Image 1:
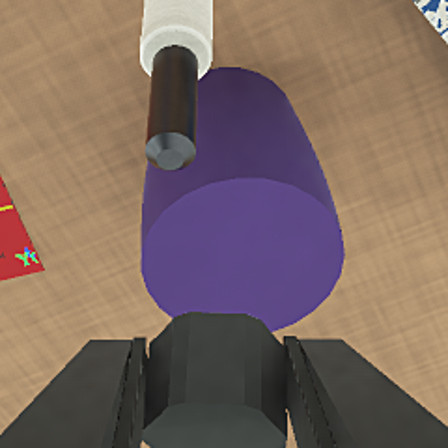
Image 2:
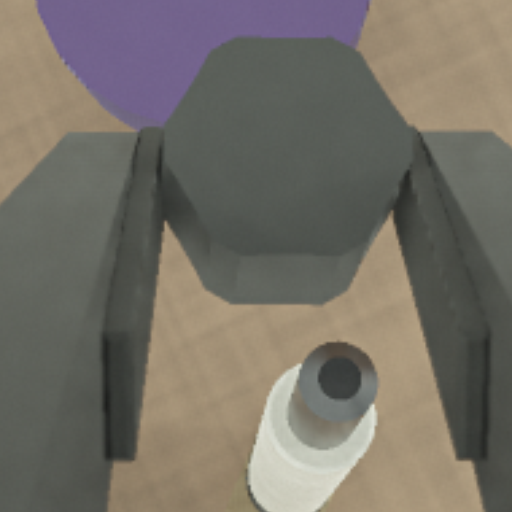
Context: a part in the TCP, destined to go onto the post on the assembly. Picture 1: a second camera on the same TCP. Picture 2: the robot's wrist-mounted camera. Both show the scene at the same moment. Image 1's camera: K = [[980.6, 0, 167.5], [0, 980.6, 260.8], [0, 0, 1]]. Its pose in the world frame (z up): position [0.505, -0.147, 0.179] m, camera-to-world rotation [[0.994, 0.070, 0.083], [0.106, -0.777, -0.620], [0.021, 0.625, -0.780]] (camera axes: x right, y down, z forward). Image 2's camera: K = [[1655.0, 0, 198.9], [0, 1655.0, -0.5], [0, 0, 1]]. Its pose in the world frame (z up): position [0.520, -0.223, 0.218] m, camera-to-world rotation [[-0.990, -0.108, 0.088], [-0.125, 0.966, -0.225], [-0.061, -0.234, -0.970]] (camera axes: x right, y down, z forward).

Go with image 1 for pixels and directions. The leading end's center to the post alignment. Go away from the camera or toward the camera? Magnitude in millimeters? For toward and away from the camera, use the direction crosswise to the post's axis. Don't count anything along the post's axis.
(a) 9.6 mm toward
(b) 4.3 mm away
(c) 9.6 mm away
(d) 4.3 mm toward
a

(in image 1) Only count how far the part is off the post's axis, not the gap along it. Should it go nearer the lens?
Yes

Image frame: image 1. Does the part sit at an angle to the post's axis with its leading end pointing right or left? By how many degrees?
right, 1.4 deg

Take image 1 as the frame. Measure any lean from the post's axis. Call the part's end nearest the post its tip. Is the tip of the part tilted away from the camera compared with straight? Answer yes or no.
no

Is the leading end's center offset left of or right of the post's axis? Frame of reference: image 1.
right
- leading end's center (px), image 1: [217, 348]
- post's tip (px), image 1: [169, 159]
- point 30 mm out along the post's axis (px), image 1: [161, 315]
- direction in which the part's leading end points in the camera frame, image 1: [0.06, -0.77, 0.64]
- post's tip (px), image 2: [339, 378]
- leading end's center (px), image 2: [274, 202]
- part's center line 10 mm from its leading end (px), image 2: [283, 160]
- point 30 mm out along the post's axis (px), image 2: [371, 317]
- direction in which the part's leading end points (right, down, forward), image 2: [-0.03, 0.43, 0.90]
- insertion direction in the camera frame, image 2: [0.00, 0.37, 0.93]
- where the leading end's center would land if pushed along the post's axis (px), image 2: [261, 276]
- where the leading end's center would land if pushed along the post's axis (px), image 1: [218, 207]

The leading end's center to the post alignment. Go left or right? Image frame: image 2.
right
